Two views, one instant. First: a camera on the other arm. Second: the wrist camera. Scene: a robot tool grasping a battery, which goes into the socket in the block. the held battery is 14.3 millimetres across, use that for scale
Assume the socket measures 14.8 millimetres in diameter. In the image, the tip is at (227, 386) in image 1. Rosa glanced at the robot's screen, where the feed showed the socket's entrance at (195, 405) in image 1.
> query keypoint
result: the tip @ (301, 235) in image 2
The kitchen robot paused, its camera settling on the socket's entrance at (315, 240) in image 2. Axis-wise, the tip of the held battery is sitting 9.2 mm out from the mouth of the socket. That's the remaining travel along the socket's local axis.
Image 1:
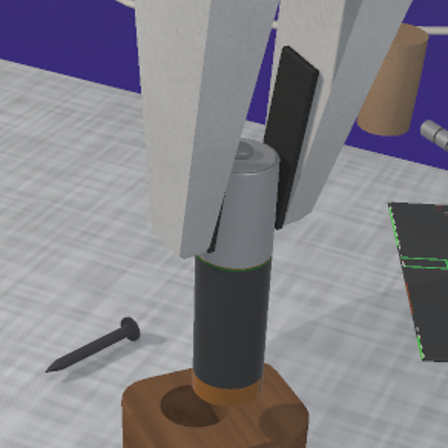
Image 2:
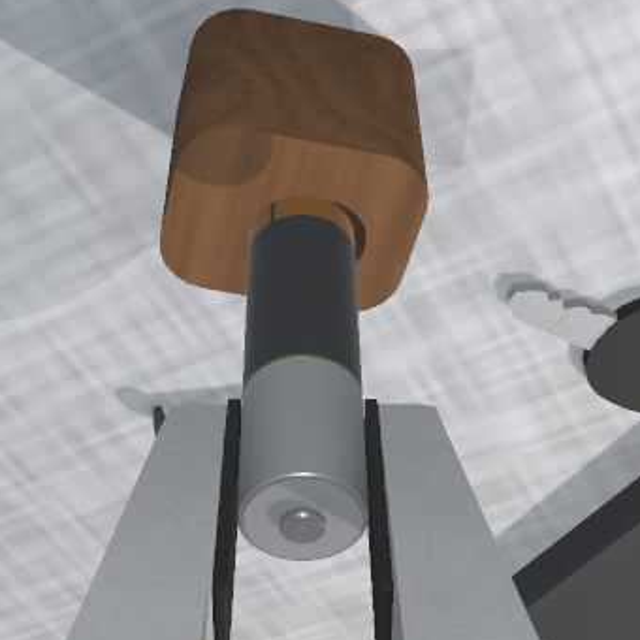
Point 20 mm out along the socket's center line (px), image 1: (196, 326)
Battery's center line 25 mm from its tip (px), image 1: (232, 280)
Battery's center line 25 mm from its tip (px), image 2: (302, 361)
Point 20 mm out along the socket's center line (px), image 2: (316, 332)
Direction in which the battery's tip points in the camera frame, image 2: [0.00, -0.60, 0.80]
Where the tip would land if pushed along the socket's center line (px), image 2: (301, 195)
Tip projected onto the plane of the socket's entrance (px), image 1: (225, 421)
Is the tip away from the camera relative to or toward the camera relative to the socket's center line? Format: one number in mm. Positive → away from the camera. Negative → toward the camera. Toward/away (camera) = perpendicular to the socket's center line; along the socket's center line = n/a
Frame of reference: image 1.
-5
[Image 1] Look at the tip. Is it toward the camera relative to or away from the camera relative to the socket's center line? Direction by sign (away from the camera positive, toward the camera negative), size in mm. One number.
-5
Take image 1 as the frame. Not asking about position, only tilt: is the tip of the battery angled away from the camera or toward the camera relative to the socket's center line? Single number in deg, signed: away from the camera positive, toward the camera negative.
0
